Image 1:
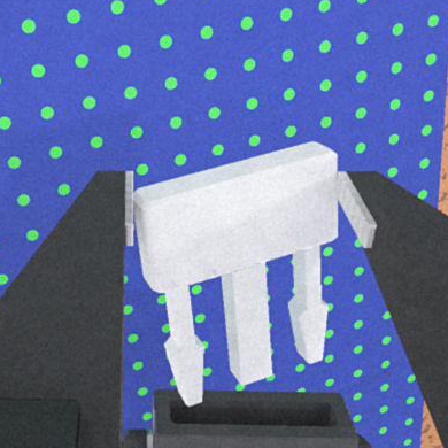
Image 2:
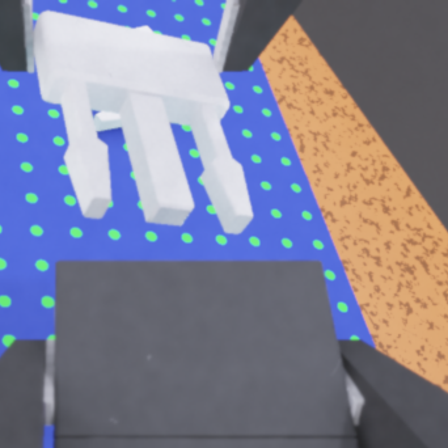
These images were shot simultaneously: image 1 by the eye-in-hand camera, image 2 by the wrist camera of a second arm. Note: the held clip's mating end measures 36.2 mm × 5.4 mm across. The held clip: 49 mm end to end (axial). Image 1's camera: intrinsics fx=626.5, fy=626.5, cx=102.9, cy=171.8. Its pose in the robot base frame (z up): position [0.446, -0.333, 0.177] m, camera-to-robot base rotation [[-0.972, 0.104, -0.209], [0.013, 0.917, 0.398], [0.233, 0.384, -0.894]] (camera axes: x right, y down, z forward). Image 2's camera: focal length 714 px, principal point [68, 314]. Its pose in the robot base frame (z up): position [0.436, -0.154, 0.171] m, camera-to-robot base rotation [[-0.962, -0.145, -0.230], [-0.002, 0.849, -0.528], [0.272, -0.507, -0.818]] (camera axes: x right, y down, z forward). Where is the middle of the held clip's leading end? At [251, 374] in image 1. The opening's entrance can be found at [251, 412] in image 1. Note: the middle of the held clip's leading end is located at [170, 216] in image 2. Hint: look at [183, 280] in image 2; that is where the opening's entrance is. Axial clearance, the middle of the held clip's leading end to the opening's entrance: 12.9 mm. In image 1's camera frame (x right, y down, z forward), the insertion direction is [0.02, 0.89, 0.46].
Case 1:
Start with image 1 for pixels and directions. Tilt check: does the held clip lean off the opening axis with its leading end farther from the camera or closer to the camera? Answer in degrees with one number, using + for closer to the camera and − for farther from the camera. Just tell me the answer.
1

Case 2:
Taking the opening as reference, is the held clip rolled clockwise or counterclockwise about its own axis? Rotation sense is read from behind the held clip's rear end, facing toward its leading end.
counterclockwise

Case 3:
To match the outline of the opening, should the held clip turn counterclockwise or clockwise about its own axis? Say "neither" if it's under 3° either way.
clockwise
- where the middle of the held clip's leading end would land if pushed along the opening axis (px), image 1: [246, 416]

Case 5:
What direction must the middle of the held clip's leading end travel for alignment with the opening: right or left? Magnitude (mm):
right, 1.1 mm

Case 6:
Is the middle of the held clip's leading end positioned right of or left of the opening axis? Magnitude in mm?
left, 1.1 mm
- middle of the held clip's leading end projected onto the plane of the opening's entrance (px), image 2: [175, 276]
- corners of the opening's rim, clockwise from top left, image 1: [168, 399], [330, 402], [339, 426], [170, 423]
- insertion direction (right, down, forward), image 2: [0.00, 0.88, -0.47]

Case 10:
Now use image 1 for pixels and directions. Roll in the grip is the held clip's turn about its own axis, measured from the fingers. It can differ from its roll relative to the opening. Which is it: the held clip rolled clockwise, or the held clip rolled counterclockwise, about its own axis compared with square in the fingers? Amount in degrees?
counterclockwise, 19°

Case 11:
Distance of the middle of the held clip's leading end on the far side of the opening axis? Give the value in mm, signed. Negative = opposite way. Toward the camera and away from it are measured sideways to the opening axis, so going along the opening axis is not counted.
-1.4
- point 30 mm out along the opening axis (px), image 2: [171, 147]
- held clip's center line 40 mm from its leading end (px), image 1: [238, 213]
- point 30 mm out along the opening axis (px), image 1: [264, 309]

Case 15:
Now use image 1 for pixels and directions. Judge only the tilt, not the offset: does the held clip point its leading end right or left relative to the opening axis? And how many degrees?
right, 9°

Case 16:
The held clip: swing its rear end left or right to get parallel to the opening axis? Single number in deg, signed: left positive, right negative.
-9

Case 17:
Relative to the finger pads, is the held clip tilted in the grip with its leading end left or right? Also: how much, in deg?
right, 8°

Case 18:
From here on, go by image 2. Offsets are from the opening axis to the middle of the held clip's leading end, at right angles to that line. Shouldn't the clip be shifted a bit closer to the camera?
No

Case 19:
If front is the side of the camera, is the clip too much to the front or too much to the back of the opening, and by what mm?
Too much to the front, 1.3 mm.
